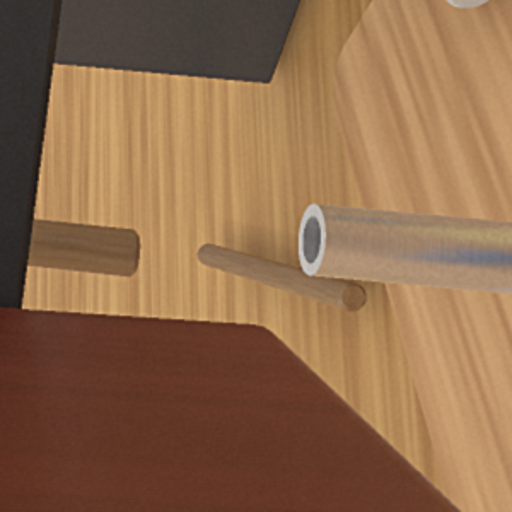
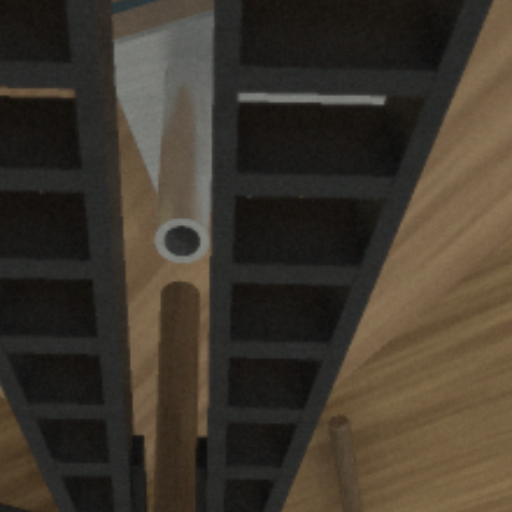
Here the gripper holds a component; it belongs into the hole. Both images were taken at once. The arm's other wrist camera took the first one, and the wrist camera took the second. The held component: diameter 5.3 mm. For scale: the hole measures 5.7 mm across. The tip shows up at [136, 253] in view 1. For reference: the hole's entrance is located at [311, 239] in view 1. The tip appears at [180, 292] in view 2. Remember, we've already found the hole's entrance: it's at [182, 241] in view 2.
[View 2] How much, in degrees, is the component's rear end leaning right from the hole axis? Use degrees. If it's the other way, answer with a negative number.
1

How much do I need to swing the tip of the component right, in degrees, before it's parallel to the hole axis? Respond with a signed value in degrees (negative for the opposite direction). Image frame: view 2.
1
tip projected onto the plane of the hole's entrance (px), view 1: [342, 272]
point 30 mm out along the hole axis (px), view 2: [175, 387]
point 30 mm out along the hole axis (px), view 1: [52, 216]

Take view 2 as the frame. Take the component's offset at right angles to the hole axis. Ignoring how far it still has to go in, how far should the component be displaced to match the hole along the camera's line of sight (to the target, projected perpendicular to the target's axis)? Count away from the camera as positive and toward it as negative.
+10.0 mm

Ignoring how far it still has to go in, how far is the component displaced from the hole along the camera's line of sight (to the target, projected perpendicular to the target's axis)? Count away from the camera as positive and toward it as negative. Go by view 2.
-10.0 mm
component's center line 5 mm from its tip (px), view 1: [90, 248]
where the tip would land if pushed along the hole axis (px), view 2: [184, 184]
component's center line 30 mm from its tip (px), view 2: [175, 478]
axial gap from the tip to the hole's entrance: 0.0222 m

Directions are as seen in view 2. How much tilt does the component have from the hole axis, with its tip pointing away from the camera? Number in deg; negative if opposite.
-5

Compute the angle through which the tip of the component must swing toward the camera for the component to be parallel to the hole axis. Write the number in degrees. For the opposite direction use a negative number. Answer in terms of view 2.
-5
